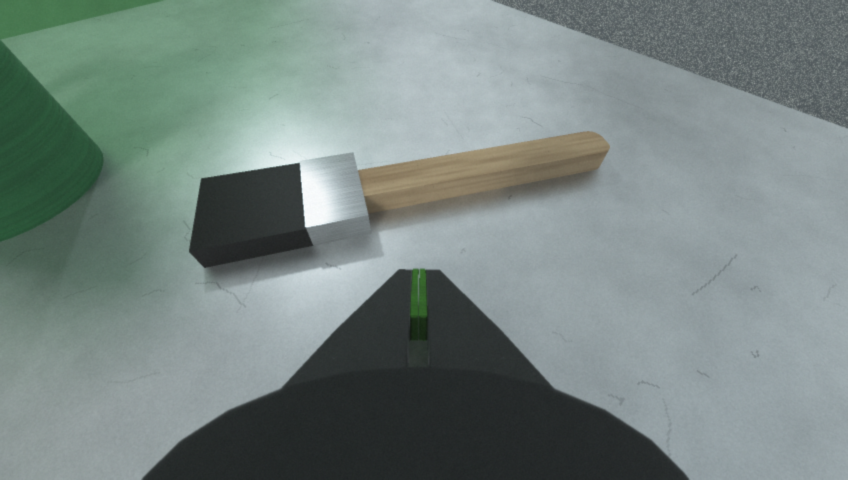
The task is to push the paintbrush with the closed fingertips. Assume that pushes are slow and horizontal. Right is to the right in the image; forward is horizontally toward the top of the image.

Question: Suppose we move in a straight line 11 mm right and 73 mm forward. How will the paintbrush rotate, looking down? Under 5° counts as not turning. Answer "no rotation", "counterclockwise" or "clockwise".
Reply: counterclockwise

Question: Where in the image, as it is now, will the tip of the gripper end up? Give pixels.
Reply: (441, 155)

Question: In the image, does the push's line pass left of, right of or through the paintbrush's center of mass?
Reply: Right of it

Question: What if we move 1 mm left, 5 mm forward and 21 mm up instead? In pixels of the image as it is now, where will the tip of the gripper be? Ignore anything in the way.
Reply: (415, 235)
